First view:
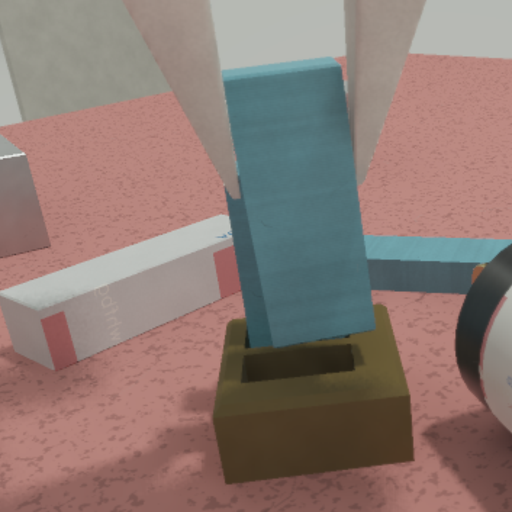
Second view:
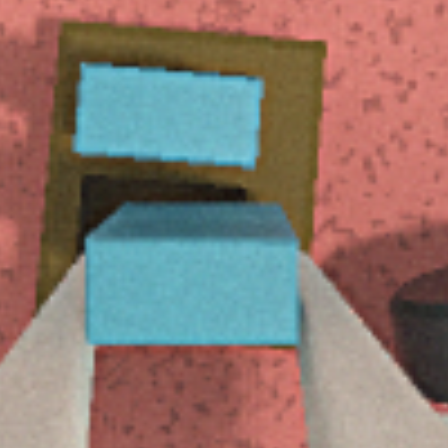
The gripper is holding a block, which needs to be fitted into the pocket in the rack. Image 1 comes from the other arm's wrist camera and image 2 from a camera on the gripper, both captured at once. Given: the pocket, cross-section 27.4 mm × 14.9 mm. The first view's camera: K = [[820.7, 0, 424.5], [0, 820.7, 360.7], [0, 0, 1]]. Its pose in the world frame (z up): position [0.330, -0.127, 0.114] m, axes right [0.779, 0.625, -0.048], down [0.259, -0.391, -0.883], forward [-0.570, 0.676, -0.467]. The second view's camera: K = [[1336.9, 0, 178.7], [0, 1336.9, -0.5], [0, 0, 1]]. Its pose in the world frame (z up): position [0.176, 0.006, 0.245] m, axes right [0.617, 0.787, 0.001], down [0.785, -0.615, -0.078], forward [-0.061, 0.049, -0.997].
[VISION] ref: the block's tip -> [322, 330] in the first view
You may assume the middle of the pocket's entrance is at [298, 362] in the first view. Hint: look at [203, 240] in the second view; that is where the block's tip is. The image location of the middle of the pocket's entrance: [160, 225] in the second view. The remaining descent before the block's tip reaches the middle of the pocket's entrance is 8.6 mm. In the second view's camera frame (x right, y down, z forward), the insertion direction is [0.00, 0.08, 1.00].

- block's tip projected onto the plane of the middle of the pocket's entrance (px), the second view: [202, 235]
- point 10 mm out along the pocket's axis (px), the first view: [293, 326]
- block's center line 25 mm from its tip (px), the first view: [306, 232]
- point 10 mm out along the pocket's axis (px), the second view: [159, 231]
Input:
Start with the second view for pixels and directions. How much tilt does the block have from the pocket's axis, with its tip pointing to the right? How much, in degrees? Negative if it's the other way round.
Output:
2
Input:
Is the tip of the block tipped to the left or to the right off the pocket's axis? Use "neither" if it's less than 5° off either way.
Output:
neither
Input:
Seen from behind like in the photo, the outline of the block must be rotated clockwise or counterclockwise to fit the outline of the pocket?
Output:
clockwise
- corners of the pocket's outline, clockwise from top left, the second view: [82, 173], [246, 187], [239, 278], [74, 264]
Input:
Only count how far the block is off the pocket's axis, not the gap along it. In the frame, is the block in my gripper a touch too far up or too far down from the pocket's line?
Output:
down
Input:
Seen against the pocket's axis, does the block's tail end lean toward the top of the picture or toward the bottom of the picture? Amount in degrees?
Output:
0°
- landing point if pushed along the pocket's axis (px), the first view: [326, 361]
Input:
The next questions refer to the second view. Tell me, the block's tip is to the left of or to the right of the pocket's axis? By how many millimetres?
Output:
right, 6.9 mm
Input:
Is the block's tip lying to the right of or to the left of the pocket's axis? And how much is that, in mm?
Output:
right, 6.9 mm
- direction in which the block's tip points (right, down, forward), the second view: [0.04, 0.08, 1.00]
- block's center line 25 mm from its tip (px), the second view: [199, 257]
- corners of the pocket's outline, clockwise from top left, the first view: [243, 355], [351, 343], [355, 370], [240, 383]
